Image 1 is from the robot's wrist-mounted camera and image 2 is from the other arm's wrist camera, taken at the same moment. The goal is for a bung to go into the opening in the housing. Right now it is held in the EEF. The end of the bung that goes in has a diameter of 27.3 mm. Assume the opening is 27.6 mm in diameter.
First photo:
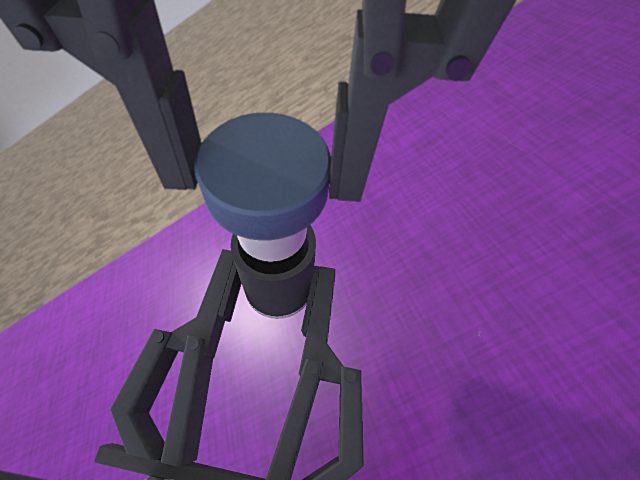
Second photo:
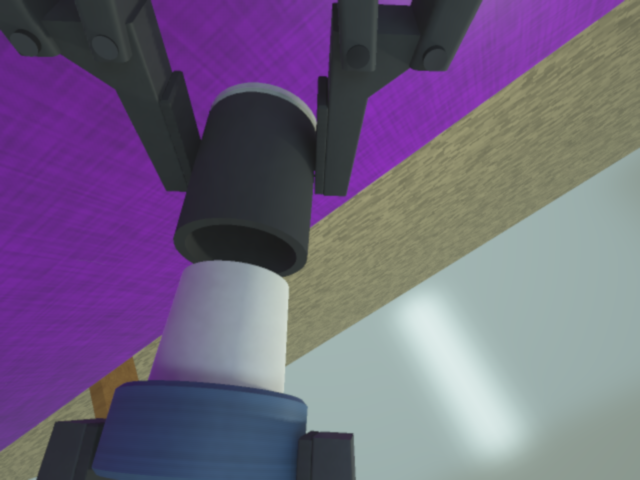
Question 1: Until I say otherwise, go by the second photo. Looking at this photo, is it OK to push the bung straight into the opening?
Yes. It's lined up and straight, so guide it straight in.
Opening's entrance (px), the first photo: [273, 242]
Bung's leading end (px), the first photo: [272, 230]
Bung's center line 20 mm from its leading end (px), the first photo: [268, 198]
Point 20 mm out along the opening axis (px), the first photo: [270, 213]
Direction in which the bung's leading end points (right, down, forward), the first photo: [-0.05, 0.50, 0.86]
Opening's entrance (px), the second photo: [241, 253]
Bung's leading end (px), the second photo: [236, 283]
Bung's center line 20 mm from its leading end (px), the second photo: [221, 370]
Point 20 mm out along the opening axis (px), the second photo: [227, 332]
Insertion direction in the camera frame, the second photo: [0.06, -0.87, 0.49]
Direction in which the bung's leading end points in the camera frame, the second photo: [0.06, -0.87, 0.49]
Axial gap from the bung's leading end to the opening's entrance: 8.2 mm
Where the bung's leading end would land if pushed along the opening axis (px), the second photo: [241, 253]
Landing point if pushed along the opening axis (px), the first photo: [273, 241]
